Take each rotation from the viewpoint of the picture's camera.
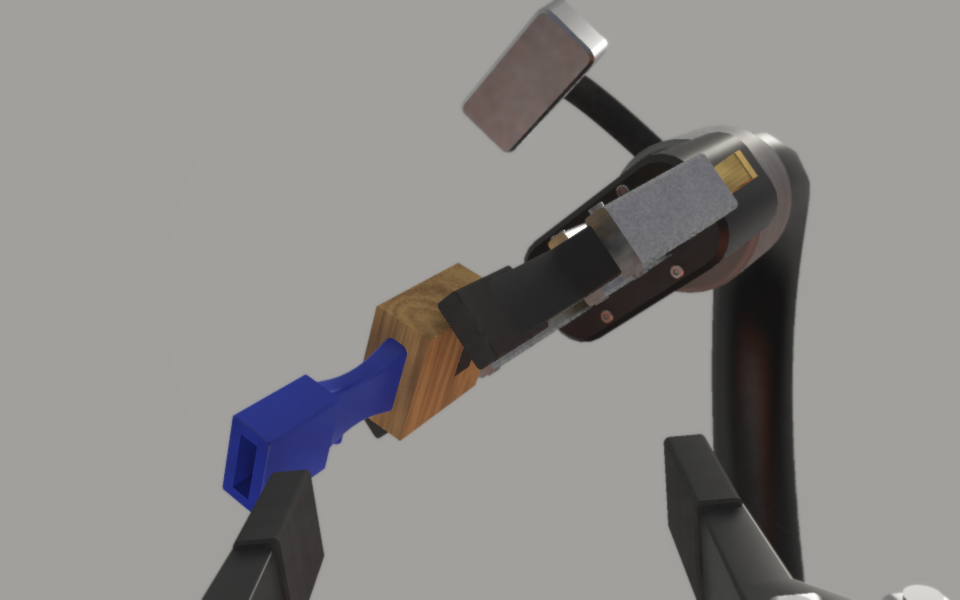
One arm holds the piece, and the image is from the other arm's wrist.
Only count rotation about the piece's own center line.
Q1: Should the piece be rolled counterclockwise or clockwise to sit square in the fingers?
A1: clockwise
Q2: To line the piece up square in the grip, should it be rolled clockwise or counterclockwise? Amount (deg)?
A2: clockwise, 29°
